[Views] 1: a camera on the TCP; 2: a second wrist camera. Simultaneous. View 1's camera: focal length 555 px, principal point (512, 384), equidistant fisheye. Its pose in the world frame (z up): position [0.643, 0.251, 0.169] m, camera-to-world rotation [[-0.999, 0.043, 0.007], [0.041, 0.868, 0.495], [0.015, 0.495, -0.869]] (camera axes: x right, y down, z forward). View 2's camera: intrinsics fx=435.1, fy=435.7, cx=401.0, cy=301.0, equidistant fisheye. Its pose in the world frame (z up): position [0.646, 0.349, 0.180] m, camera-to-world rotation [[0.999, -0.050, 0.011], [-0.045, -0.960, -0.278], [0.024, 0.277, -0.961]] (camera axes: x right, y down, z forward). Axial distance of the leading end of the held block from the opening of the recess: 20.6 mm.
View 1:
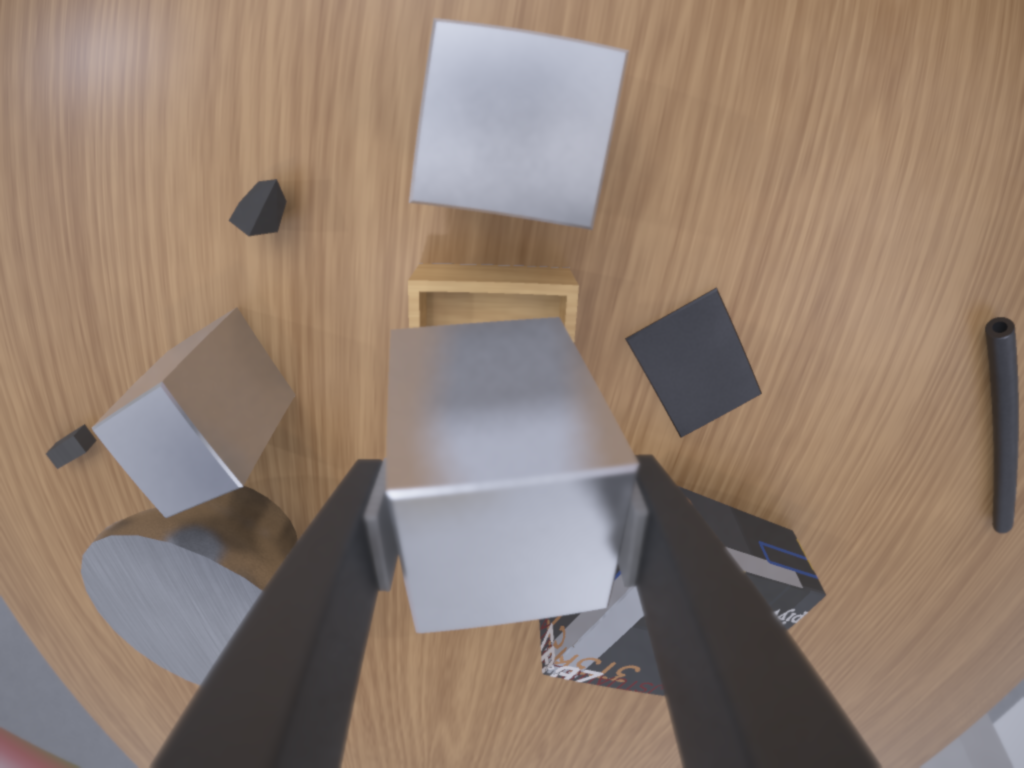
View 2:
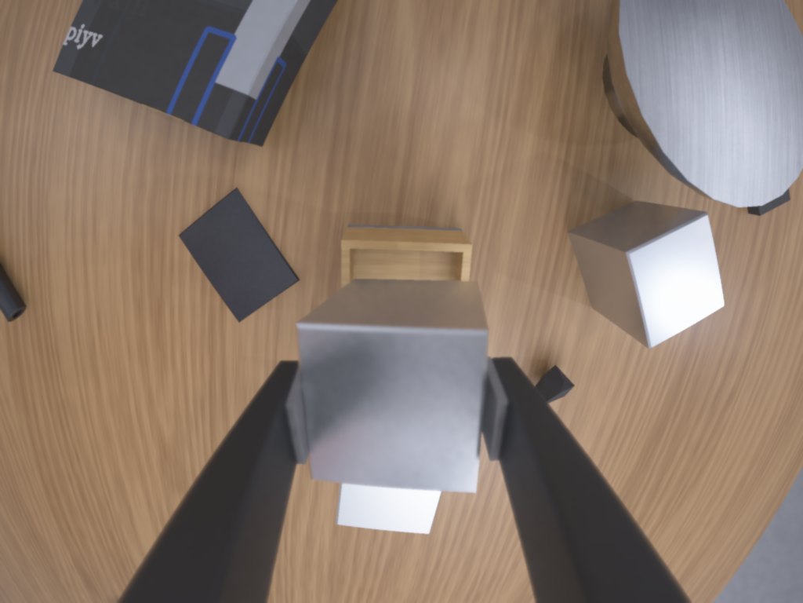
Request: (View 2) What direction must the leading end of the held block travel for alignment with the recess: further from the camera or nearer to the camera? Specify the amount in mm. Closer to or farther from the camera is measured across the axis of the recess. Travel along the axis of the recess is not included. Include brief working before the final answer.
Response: View 2: leading end at (415, 338), recess at (404, 303)
View 1: leading end at (477, 392), recess at (491, 361)
Let g be the gap along the axis, d the offset away from view 2's camera, and s the offset to the right in view 2
s ≈ 2.1 mm
In view 2 it looks 9.5 mm out along the axis: 0.37 g + 0.93 d - 0.02 s = 9.5
In view 1 it looks 6.2 mm out along the axis: 0.37 g - 0.92 d + 0.13 s = 6.2
Solving: g = 20.9 mm, d = 2.0 mm
=> 2.0 mm nearer
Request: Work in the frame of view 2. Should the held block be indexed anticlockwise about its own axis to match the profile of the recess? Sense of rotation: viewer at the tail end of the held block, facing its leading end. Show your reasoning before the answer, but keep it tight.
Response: Across its leading end, its midline runs from (359, 336) to (472, 340)
Matched to the recess, that would run from (359, 333) to (472, 342)
So it's rolled about 3° anticlockwise
=> No
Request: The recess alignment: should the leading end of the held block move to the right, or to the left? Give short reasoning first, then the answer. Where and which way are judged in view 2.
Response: Leading end at (415, 338), recess at (404, 303)
Gap along the axis ≈ 20.6 mm
Pushed straight in, it lands at (411, 308)
Its miss has a component of 6.9 px to the right
Scale that way ≈ 3.26 px/mm
Offset = 6.9 / 3.26 = 2.1 mm
=> Left
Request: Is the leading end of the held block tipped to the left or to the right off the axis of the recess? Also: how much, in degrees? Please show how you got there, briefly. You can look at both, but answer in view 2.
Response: Leading end at (415, 338)
30 mm back along its center line: (400, 384)
If it were straight, that would be at (422, 403)
The difference has a component of 20.2 px to the left
At about 4.96 px/mm, that's 20.2 / 4.96 = 4.1 mm
Its tail end leans asin(4.1 / 30) = 8° that way, so its leading end points to the right
=> 8° right
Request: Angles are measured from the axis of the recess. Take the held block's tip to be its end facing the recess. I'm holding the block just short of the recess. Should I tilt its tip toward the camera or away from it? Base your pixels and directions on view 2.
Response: Toward the camera.
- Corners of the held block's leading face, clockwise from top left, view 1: (394, 330), (555, 318), (548, 443), (410, 457)
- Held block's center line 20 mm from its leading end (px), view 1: (491, 455)
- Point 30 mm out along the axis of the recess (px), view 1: (488, 422)
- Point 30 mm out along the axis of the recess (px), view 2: (407, 349)
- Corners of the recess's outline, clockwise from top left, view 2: (349, 248), (463, 252), (454, 352), (350, 350)
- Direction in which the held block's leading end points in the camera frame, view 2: [0.13, -0.22, 0.97]
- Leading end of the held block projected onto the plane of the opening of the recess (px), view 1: (481, 354)
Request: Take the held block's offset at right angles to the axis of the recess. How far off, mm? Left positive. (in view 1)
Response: 2.4 mm
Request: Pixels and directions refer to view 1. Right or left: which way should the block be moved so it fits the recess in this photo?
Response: right
